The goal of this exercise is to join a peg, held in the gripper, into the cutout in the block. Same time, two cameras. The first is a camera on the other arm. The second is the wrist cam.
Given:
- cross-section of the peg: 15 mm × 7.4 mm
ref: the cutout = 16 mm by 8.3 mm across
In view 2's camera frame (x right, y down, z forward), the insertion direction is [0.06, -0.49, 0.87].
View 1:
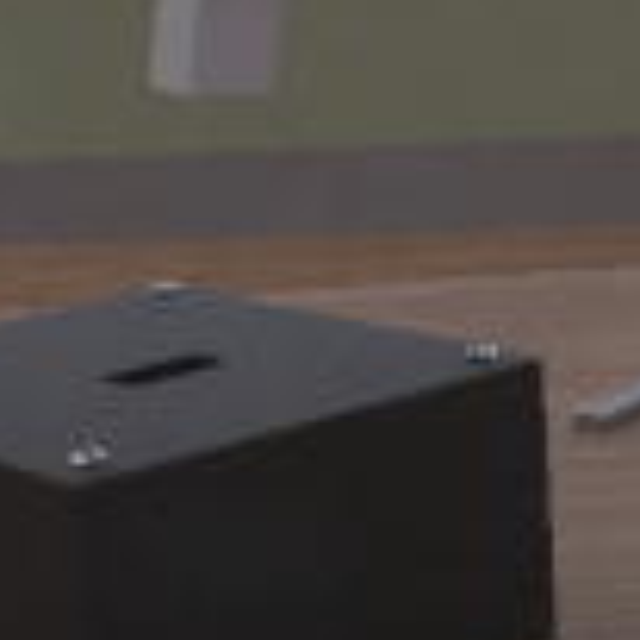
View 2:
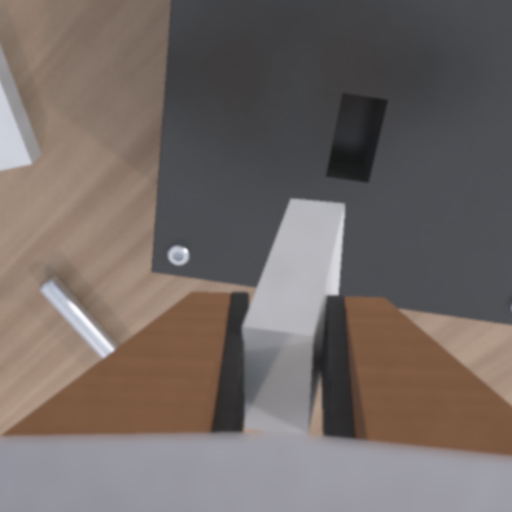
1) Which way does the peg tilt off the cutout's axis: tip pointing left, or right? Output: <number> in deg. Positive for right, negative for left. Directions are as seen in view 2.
+10
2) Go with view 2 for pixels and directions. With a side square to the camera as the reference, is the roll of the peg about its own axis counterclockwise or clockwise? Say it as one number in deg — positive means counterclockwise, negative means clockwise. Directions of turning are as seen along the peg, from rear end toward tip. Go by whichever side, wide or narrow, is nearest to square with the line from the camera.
+11
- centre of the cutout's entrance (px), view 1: x=165, y=370
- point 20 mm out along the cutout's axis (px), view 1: x=153, y=220
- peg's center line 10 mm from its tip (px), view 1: x=219, y=10
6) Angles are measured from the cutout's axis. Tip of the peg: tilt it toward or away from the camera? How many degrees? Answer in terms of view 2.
Away, 4°
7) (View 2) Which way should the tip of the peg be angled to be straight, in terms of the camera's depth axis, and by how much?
Away from the camera, 4°
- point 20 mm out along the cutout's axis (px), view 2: x=365, y=177
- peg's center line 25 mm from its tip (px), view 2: x=283, y=362
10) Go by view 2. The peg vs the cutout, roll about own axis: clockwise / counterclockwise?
counterclockwise
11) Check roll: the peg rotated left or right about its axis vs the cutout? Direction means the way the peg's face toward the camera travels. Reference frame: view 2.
left
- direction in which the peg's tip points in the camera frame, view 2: [0.22, -0.56, 0.80]
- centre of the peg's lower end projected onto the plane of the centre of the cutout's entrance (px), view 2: x=311, y=161
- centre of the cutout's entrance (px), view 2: x=356, y=139
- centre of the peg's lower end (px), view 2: x=315, y=248
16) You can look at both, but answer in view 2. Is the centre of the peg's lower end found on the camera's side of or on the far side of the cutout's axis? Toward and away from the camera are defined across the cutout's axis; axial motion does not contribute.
far side
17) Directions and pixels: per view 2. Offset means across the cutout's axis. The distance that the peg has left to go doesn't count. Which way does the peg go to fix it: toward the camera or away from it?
Toward the camera, 3 mm.
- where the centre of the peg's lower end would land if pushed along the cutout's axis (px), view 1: x=232, y=369
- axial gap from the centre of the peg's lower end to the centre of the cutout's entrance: 37 mm
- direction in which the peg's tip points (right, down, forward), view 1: [-0.11, 0.97, 0.21]
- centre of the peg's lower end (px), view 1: x=210, y=88
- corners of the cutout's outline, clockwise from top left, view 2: x=342, y=92, x=388, y=99, x=368, y=183, x=325, y=176
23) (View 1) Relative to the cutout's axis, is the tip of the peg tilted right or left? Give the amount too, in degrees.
left, 11°
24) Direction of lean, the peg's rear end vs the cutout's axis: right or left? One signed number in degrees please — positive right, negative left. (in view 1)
+11
